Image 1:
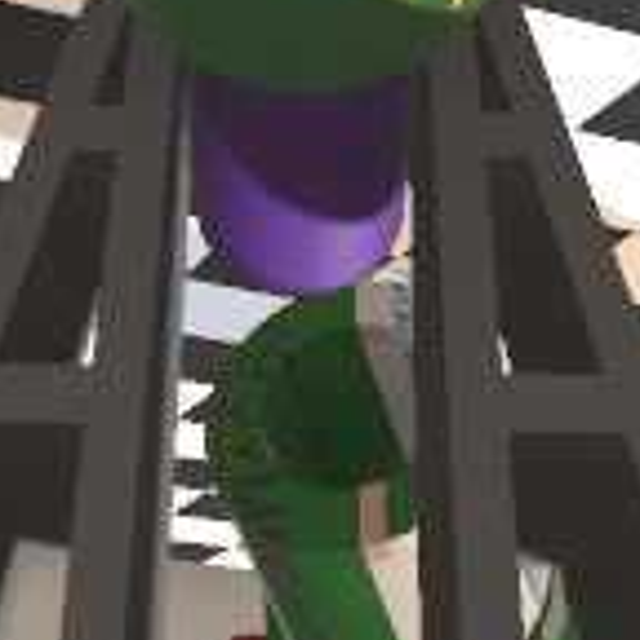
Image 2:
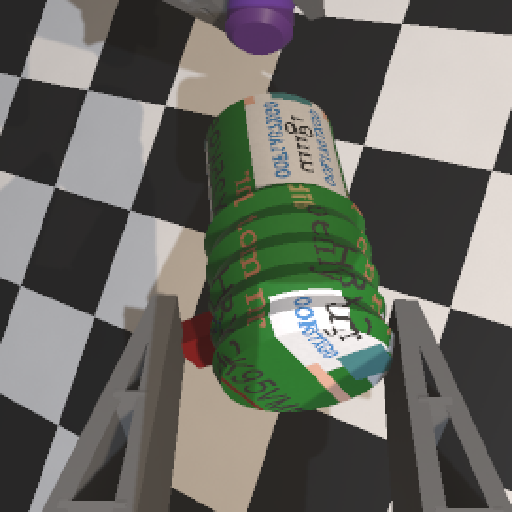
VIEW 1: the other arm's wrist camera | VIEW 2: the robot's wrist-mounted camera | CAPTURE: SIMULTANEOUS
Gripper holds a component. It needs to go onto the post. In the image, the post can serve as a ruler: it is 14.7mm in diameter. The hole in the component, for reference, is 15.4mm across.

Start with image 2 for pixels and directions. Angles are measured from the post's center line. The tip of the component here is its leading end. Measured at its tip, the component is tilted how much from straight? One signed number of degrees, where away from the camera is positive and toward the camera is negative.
+16°

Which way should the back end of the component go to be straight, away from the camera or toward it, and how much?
Away from the camera, 16 degrees.

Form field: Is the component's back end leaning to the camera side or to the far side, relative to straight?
The back end leans 16° to the camera side.

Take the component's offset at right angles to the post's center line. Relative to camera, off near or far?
Near

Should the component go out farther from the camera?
Yes

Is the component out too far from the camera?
No

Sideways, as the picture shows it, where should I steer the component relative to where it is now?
Further left

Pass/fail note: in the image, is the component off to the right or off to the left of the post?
Off to the right

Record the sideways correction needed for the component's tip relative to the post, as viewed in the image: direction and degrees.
Right, 9°

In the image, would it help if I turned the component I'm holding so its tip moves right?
Yes

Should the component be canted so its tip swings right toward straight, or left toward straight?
Right
